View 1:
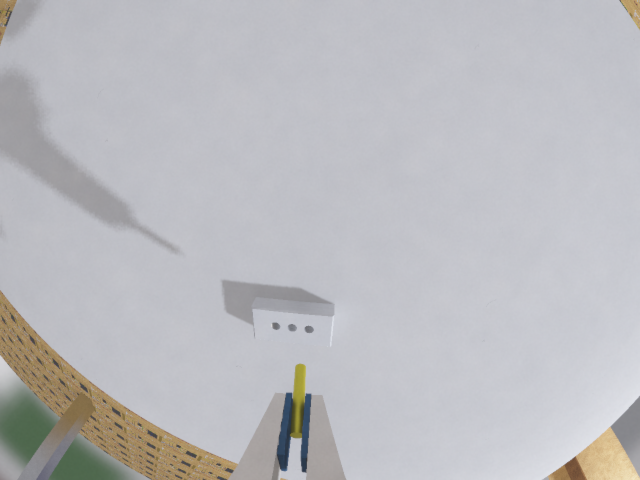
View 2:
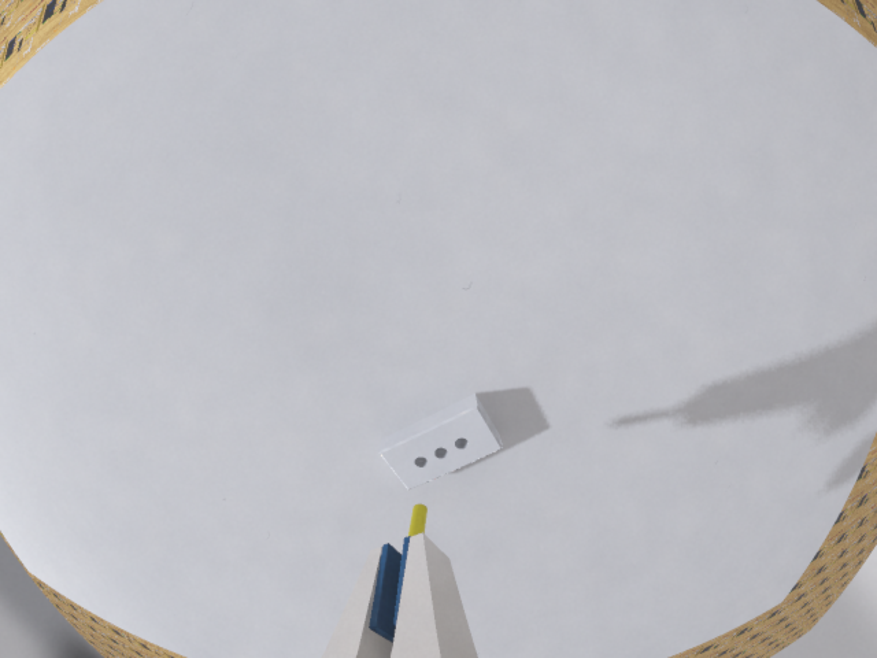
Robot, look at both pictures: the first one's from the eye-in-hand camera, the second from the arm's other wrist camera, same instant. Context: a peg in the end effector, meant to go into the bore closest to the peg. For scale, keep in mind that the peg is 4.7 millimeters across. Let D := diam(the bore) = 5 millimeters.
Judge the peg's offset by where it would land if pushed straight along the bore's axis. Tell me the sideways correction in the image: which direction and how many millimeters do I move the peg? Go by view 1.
Right, 1.0 mm

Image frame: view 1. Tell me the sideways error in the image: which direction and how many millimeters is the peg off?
Left, 1.0 mm

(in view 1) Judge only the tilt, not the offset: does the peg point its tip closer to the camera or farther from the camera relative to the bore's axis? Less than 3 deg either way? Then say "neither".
neither

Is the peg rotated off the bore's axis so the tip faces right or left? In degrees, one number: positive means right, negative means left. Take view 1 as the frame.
-4

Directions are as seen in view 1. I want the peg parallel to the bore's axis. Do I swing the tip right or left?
Right
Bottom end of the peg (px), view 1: (300, 367)
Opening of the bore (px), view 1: (309, 329)
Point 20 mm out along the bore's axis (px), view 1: (304, 356)
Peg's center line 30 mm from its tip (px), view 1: (297, 425)
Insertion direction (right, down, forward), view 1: [0.07, -0.35, 0.94]
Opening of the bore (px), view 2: (421, 462)
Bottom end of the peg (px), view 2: (420, 508)
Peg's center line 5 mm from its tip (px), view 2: (418, 520)
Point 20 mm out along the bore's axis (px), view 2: (418, 496)
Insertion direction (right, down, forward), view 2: [0.00, -0.27, 0.96]
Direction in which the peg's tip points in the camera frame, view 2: [0.07, -0.31, 0.95]
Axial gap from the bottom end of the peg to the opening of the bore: 26.6 mm
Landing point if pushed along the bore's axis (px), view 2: (423, 461)
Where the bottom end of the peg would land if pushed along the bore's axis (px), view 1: (307, 329)
